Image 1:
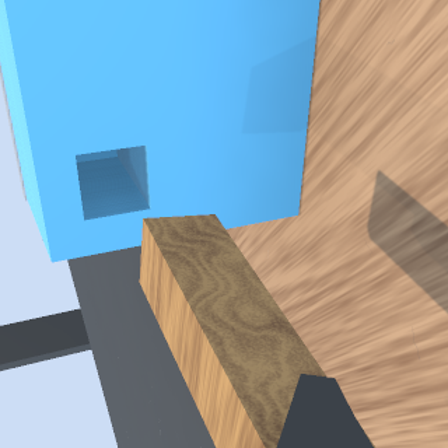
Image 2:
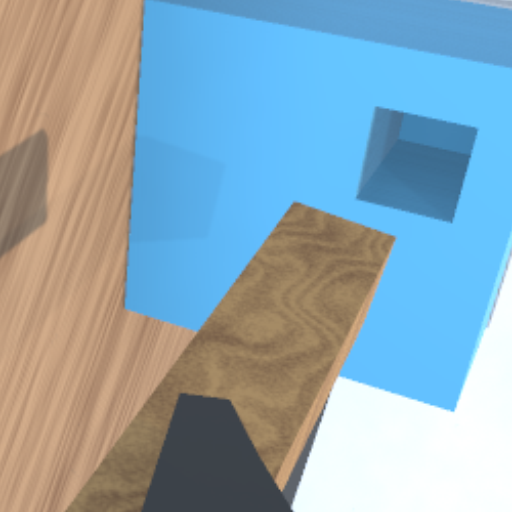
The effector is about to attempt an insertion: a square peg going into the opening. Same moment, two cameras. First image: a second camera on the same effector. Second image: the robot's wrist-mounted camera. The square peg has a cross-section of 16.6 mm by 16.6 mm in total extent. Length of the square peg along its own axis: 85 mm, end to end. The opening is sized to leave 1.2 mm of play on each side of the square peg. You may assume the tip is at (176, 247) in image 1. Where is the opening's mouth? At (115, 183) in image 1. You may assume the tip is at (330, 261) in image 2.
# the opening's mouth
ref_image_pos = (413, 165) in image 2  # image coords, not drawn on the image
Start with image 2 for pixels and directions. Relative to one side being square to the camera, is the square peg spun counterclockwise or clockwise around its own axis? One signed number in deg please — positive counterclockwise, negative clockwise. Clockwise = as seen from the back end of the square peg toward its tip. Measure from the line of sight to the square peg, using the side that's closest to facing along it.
10
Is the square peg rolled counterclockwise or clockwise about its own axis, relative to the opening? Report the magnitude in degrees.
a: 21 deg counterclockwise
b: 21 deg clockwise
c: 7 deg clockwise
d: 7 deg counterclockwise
c
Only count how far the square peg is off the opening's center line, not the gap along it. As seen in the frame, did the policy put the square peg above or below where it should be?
Below
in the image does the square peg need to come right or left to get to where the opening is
right
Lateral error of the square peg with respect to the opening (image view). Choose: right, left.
Left
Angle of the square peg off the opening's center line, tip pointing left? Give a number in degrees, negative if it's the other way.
2
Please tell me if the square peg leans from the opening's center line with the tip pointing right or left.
left
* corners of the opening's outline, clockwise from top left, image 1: (75, 155), (147, 145), (151, 208), (84, 220)
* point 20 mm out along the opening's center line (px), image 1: (136, 219)
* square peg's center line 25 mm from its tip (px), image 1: (212, 311)
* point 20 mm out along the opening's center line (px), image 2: (386, 206)
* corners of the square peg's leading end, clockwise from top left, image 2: (298, 204), (392, 237), (361, 317), (273, 284)
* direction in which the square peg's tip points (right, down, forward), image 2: [0.43, -0.51, 0.75]
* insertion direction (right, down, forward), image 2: [0.46, -0.50, 0.74]
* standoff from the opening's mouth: 39.3 mm
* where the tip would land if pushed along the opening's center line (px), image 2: (391, 173)
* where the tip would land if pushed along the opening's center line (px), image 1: (127, 172)
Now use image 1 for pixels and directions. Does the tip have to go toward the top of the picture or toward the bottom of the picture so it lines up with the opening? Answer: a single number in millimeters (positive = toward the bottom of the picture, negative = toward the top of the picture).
2.5
